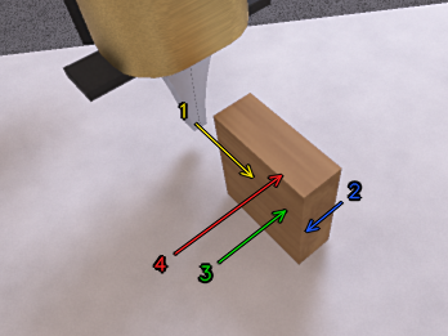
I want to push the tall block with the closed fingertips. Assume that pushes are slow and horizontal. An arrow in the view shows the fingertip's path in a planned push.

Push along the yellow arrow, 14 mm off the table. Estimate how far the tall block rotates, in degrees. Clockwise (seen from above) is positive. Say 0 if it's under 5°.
0
